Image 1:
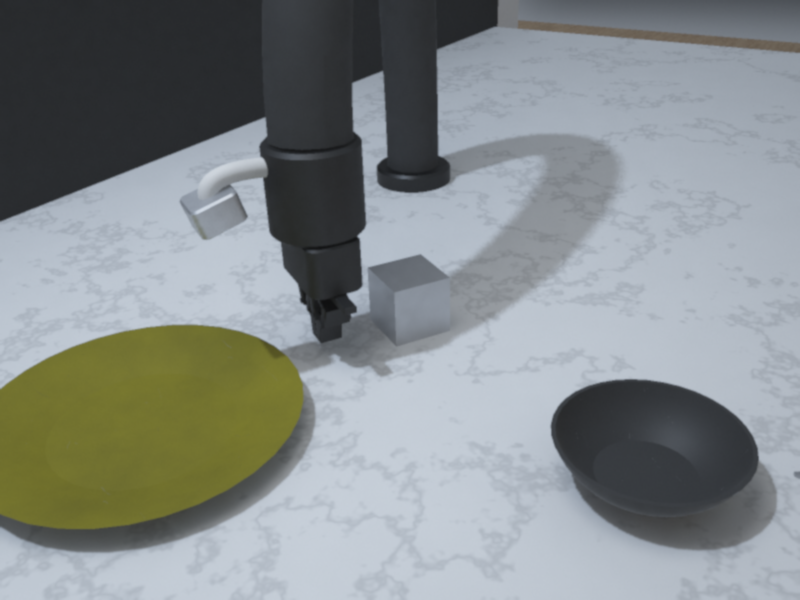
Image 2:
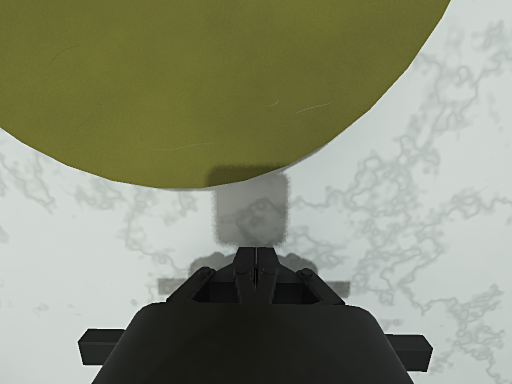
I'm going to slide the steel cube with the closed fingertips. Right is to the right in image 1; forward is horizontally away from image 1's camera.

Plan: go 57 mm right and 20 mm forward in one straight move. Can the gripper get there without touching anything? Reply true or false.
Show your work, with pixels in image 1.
Path of the gripper's tip: [327, 335] to [398, 320]
Height above the table: 12 mm to 12 mm
After 37 mm, a finger hits the steel cube at [371, 282].
Answer: false
